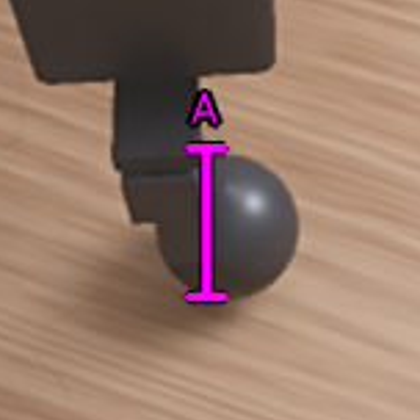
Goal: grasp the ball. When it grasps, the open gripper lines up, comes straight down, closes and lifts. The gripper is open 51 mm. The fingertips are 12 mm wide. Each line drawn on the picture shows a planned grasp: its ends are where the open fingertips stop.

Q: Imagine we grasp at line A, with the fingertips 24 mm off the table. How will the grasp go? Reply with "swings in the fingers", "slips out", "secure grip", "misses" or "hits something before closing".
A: secure grip
